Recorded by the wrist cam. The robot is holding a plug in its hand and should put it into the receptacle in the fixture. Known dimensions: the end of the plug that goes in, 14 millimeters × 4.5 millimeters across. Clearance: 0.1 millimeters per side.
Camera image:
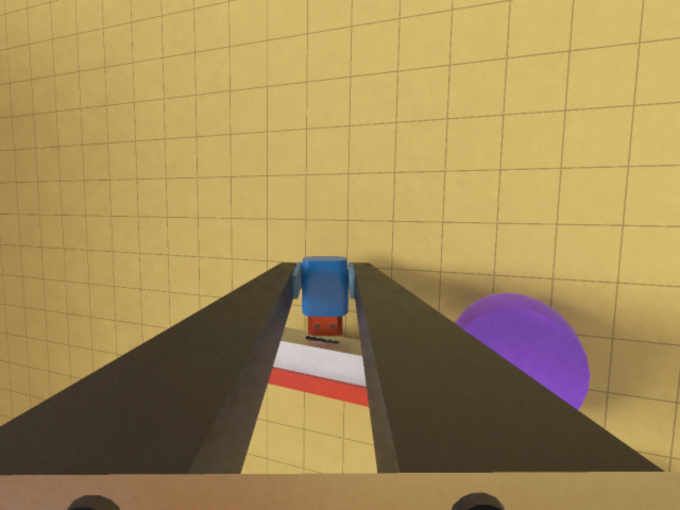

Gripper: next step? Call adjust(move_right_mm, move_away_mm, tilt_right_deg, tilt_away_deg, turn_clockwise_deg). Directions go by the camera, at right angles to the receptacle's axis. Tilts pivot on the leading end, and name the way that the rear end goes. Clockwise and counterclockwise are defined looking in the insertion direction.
adjust(-1.4, -2.8, 3, 6, 20)
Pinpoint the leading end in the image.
(325, 334)
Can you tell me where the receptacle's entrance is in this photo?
(321, 340)
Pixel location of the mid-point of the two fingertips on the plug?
(325, 273)
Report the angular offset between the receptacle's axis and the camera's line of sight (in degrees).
71
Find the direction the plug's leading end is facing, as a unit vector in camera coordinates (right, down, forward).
[0.00, 0.98, 0.22]
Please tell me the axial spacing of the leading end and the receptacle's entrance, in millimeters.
2
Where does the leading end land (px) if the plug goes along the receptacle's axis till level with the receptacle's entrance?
(325, 338)
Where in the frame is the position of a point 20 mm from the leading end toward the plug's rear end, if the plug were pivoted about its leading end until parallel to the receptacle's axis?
(328, 285)
